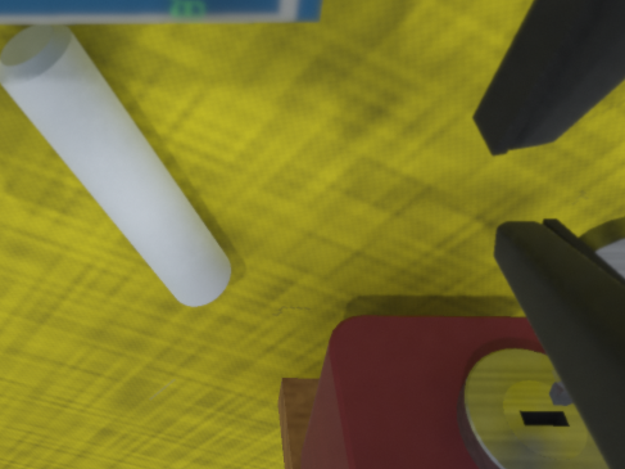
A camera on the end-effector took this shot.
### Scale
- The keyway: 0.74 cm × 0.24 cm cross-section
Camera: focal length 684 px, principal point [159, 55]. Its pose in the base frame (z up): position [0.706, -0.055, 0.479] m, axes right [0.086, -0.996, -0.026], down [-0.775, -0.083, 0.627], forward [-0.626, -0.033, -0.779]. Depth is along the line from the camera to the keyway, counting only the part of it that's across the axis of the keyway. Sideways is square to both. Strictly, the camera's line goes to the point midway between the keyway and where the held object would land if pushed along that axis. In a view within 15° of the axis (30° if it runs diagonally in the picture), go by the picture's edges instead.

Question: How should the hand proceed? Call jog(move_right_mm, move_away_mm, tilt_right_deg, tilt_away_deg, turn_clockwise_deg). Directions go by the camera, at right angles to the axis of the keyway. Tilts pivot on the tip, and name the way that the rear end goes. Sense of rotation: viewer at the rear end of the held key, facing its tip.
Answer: jog(0.0, -0.1, 0, 0, 0)

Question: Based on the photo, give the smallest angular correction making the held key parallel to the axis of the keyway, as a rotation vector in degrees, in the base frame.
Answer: [0, 0, 0]

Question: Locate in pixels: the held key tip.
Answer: [557, 399]

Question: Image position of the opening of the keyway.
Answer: [544, 418]

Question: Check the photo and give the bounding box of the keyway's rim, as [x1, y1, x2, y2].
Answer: [519, 410, 569, 426]

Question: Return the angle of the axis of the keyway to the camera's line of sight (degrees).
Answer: 33

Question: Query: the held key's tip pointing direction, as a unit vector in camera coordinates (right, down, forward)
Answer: [0.03, 0.78, 0.62]

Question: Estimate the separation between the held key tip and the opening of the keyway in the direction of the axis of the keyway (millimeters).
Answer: 6.7

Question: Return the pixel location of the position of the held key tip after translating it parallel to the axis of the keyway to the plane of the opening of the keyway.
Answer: [544, 418]
